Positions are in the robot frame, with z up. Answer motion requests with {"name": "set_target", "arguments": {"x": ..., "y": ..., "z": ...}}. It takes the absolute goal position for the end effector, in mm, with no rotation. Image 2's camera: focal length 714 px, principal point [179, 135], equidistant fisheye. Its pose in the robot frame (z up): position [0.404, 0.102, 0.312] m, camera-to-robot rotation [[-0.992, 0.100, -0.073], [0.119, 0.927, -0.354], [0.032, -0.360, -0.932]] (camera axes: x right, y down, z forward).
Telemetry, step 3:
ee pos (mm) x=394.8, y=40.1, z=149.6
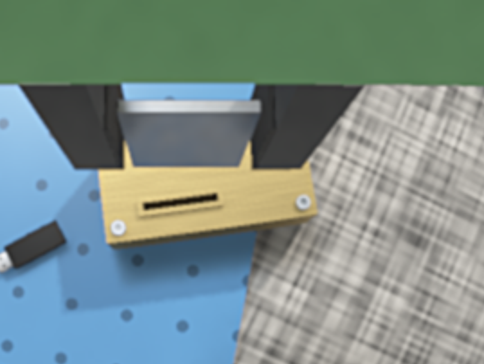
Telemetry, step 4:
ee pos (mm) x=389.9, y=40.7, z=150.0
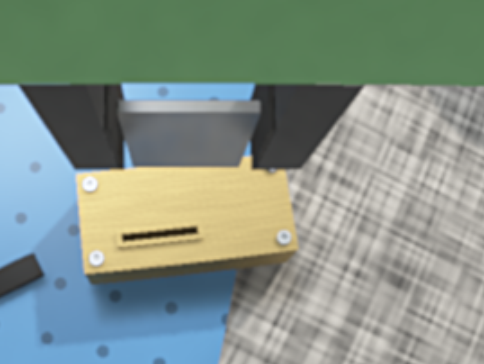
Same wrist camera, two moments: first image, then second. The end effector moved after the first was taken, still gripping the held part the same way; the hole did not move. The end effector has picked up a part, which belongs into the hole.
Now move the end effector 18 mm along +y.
{"name": "set_target", "arguments": {"x": 389.9, "y": 58.7, "z": 150.0}}
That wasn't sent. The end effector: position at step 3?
x=394.8, y=40.1, z=149.6
